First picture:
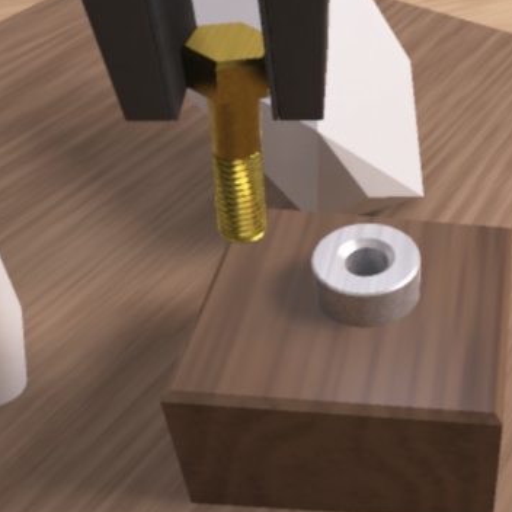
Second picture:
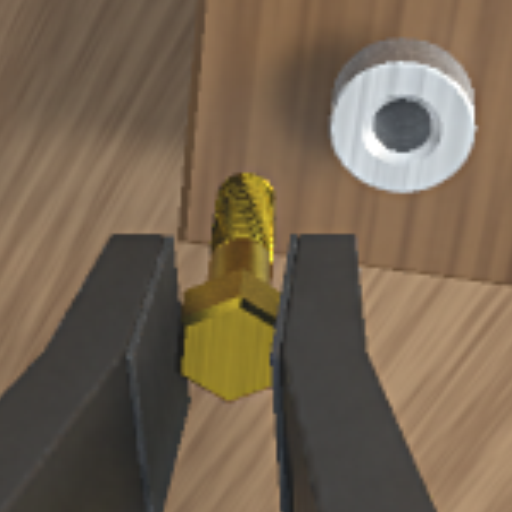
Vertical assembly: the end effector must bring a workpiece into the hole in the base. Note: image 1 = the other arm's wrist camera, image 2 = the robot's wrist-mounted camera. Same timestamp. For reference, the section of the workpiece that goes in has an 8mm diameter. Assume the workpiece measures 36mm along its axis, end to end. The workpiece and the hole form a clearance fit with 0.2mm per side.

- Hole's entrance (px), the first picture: (366, 256)
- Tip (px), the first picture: (242, 229)
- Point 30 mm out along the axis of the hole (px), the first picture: (359, 123)
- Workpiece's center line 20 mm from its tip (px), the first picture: (236, 133)
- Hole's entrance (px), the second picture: (402, 130)
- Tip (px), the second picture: (245, 197)
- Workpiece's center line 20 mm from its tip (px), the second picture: (239, 276)
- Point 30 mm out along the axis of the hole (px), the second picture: (399, 241)
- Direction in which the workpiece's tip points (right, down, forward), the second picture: [-0.05, -0.47, 0.88]
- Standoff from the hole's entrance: 11.2 mm
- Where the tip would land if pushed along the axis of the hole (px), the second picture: (254, 159)
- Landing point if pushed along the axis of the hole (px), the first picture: (250, 276)

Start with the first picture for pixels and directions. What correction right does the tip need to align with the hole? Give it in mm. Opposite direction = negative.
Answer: 21.1

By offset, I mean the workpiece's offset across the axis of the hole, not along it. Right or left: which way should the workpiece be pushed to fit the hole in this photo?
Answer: It should be pushed to the right.

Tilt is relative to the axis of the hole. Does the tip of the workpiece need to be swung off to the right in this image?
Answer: Yes.

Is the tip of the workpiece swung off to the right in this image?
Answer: No.

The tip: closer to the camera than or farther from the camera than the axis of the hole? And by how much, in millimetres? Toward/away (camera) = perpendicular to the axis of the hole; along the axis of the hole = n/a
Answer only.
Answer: 2.0 mm closer

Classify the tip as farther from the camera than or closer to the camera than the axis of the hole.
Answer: Closer
